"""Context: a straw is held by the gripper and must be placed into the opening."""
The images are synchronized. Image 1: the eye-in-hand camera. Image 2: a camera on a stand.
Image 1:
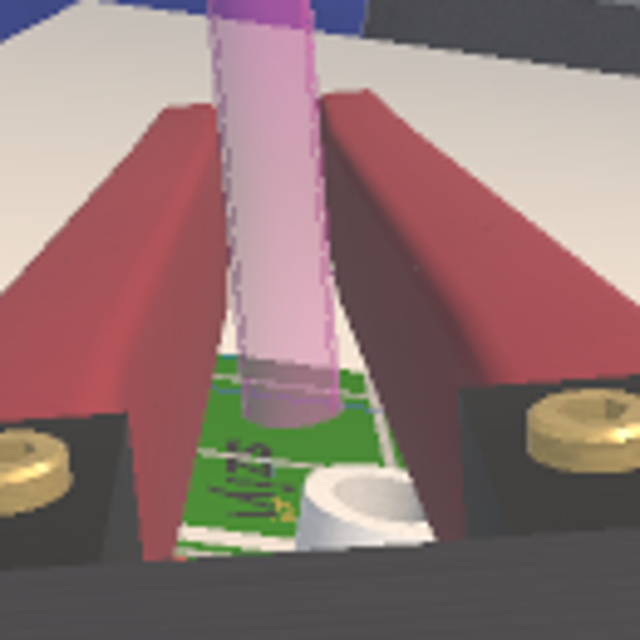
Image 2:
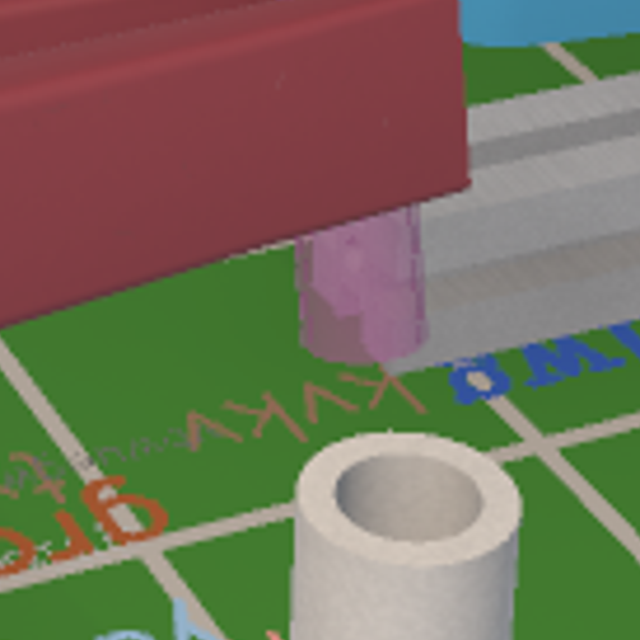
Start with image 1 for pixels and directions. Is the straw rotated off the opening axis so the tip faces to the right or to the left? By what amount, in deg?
right, 13 deg
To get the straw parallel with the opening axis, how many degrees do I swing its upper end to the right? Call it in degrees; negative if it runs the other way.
13
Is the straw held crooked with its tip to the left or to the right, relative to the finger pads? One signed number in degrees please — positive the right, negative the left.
0
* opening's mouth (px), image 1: (388, 498)
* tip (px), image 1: (292, 410)
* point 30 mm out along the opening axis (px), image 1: (435, 221)
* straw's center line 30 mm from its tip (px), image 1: (268, 128)
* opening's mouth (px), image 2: (408, 497)
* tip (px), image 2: (364, 339)
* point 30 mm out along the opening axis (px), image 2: (428, 173)
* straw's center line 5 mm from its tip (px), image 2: (360, 281)
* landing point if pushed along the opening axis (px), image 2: (360, 416)
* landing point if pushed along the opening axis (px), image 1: (281, 478)
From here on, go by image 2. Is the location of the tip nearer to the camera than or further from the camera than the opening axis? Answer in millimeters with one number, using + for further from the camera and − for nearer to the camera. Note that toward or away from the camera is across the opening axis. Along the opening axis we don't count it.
10.5
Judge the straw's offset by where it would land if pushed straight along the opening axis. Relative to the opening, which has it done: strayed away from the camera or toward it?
away
